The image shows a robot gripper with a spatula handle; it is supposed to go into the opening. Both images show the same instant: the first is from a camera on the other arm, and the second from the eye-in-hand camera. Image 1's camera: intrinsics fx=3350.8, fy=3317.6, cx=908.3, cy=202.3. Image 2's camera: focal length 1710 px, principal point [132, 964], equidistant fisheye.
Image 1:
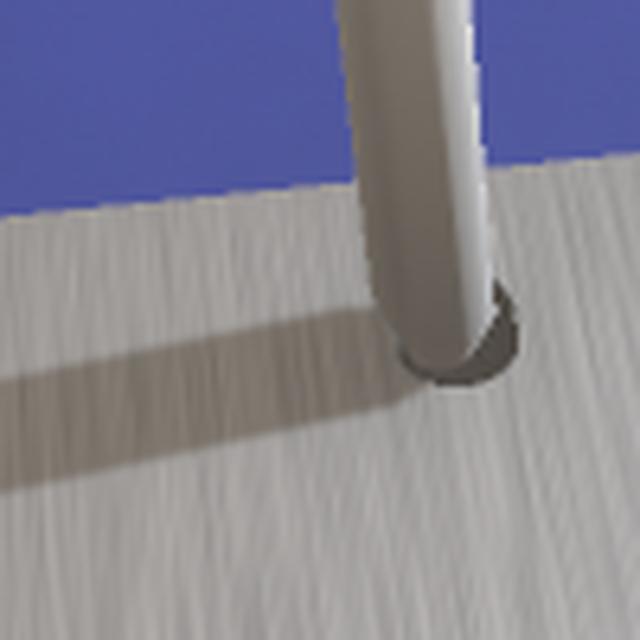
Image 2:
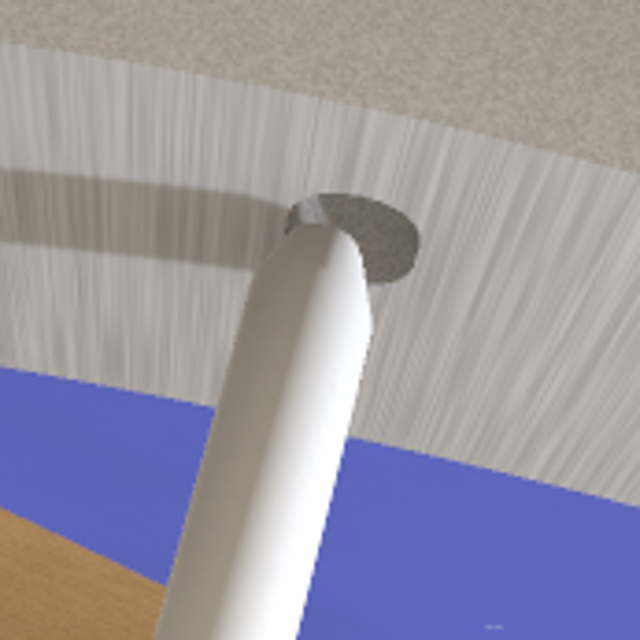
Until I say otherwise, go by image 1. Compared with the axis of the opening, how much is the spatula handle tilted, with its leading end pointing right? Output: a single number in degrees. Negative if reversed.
2
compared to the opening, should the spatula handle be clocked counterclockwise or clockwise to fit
clockwise
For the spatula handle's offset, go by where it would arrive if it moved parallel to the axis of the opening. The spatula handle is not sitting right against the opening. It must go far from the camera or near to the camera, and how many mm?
Far from the camera, by 1 mm.
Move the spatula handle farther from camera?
Yes
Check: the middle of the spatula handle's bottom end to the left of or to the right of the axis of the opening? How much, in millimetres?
Left, 1 mm
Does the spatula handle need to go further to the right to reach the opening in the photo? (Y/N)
Y
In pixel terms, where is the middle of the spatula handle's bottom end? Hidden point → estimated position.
[436, 339]
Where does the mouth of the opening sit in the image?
[455, 327]
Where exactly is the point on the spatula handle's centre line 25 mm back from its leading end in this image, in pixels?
[409, 66]
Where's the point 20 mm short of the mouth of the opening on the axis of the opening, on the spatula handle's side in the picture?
[448, 110]
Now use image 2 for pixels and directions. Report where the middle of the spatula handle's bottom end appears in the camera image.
[327, 248]
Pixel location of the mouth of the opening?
[351, 241]
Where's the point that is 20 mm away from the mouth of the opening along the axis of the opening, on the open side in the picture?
[289, 541]
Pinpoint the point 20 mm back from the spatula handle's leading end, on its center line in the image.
[249, 544]
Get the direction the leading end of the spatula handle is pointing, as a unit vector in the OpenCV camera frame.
[0.25, -0.96, 0.09]
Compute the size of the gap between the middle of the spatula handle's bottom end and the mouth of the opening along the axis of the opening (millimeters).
0 mm
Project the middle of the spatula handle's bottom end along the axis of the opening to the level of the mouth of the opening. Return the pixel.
[327, 245]
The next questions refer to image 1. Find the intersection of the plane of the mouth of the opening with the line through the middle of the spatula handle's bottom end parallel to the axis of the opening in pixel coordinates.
[436, 341]
